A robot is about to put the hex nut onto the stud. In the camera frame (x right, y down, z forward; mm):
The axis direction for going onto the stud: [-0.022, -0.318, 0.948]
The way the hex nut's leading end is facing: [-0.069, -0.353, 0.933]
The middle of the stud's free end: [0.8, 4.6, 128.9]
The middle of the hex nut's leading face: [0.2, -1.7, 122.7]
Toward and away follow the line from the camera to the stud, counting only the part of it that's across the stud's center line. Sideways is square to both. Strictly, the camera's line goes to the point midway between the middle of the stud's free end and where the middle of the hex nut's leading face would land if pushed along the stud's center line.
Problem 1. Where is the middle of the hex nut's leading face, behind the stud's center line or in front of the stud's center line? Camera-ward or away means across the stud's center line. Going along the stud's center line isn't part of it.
in front
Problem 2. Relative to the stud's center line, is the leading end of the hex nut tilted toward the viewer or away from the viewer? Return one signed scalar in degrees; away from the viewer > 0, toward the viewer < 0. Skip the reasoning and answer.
-2.3
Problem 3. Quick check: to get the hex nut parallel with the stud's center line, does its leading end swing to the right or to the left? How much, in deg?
right, 2.6 degrees
